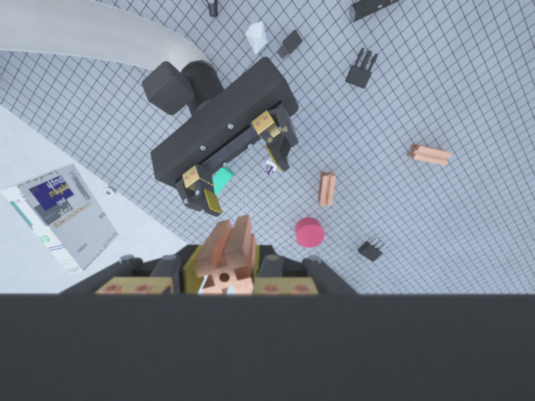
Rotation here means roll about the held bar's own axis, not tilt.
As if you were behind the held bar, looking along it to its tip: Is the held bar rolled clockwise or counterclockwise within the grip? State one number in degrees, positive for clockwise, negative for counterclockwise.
-14.6
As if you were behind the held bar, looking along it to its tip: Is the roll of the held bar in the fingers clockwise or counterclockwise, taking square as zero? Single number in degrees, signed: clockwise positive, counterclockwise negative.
-14.6
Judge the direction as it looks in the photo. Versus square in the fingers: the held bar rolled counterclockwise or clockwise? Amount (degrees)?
14.6° counterclockwise
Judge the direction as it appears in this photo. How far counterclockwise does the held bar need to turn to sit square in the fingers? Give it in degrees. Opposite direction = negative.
-14.6
